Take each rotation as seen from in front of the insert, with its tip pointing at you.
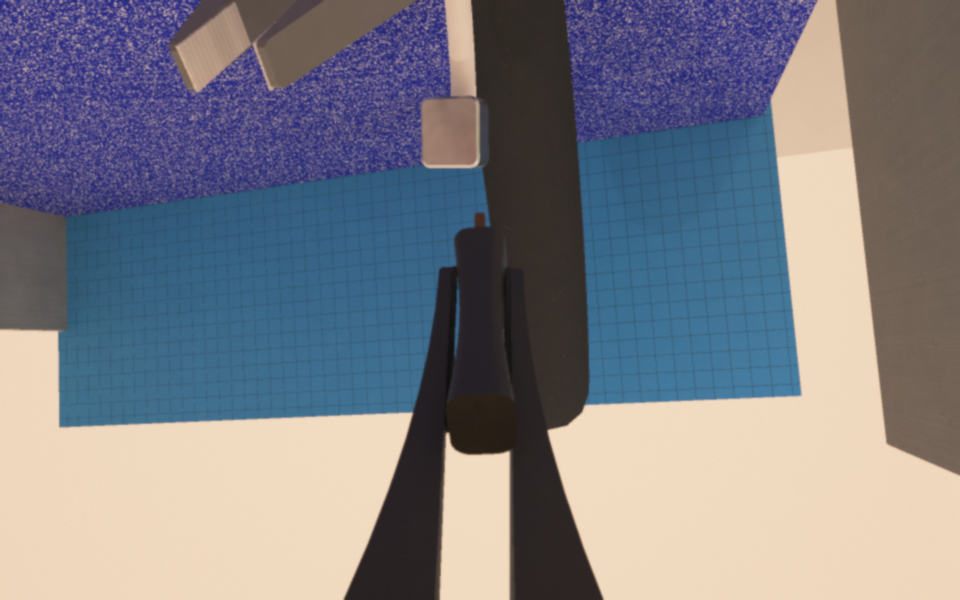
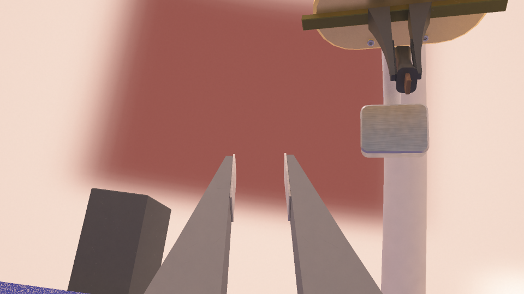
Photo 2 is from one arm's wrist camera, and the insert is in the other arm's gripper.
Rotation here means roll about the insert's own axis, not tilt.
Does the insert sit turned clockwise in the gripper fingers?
yes
